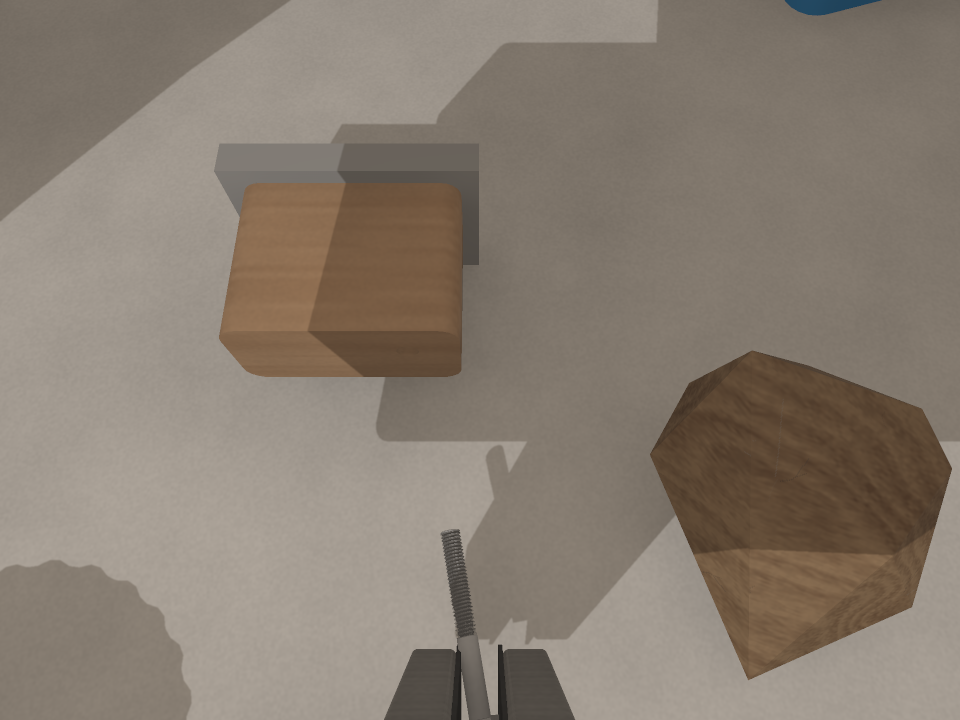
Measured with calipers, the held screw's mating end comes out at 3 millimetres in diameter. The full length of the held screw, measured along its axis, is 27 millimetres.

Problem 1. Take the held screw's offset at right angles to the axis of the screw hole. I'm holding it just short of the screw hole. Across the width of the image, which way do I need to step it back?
To the left.
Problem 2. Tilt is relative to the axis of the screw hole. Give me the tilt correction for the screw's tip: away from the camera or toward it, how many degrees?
Toward the camera, 2.6°
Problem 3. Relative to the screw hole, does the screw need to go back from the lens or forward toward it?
Forward toward the lens, 2.2 mm.
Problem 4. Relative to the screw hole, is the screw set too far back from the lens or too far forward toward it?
Too far back from the lens, 2.2 mm.
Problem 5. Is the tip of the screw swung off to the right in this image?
No.
